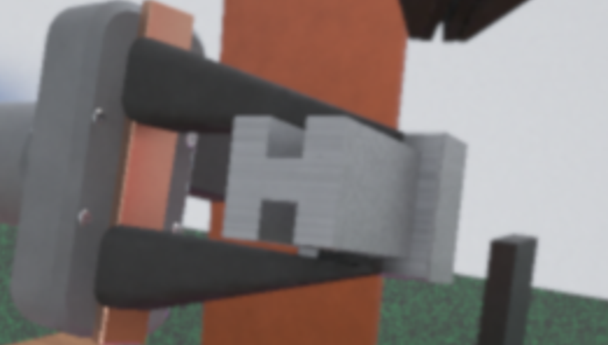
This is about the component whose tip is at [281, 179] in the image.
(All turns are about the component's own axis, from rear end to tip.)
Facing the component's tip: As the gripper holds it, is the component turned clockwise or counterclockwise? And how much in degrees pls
3.3° counterclockwise
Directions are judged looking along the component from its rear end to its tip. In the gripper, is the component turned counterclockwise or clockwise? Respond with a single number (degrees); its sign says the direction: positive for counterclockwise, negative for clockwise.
-3.3
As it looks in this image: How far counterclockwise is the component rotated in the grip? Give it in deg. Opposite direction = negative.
3.3
